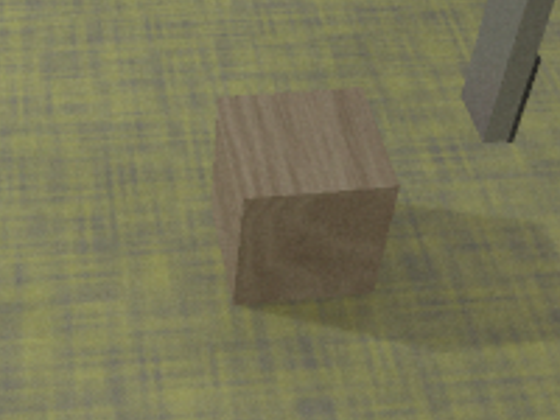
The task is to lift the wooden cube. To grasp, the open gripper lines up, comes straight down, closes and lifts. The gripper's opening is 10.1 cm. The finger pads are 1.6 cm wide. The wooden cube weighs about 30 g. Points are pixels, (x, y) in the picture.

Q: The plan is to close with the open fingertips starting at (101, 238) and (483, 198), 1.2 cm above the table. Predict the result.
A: It's held firmly, and lifts cleanly.
